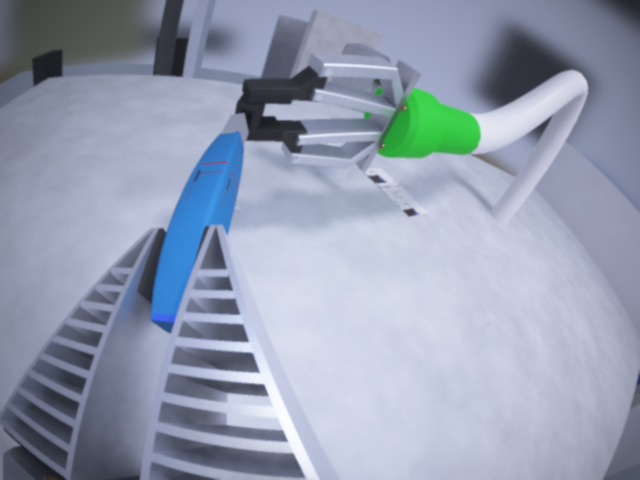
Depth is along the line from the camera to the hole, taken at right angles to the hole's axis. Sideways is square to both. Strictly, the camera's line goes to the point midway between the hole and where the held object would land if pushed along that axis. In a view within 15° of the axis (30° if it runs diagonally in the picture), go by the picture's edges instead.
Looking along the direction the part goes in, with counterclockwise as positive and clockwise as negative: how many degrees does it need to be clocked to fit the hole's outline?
-19.9°
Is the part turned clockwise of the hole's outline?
No.
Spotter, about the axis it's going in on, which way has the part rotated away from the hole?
Counterclockwise
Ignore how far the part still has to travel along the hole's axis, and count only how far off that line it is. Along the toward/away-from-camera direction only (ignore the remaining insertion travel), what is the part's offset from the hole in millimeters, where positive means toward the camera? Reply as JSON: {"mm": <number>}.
{"mm": 11.1}
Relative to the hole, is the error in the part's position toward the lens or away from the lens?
Toward the lens
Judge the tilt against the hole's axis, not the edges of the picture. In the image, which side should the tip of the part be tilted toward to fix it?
Right
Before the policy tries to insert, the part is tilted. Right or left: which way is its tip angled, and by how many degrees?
Left, 2.8 degrees
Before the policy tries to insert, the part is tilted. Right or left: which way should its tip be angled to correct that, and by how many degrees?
Right, 2.8 degrees
